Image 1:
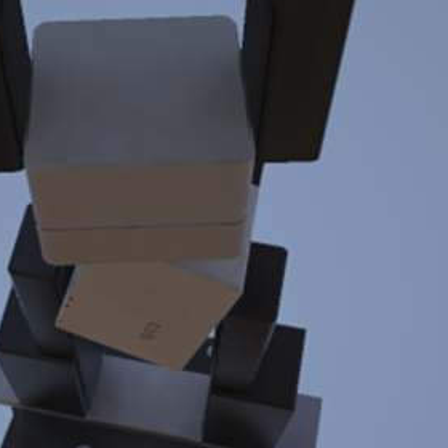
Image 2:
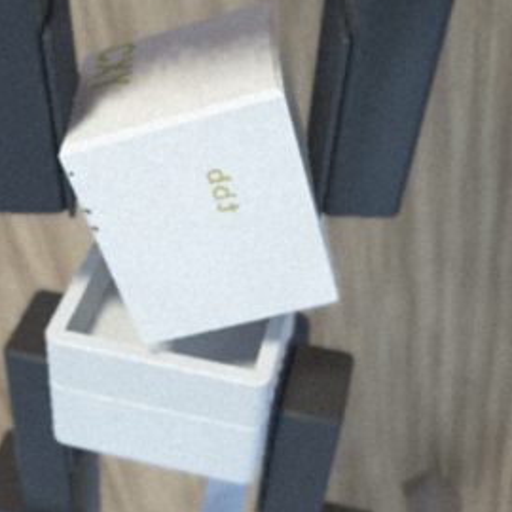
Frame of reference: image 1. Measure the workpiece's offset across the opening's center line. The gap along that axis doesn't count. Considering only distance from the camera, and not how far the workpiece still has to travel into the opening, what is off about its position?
It is too far from the camera

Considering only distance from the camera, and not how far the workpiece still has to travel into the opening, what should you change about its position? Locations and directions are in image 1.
Move it closer to the camera

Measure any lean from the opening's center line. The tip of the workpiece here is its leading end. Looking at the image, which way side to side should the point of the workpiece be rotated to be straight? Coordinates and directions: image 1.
Left

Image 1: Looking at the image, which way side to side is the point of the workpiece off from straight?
Right

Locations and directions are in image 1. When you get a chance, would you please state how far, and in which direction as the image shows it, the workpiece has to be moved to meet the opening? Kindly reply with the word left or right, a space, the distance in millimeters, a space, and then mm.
left 8 mm

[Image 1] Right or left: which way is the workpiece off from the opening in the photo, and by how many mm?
Right, 8 mm
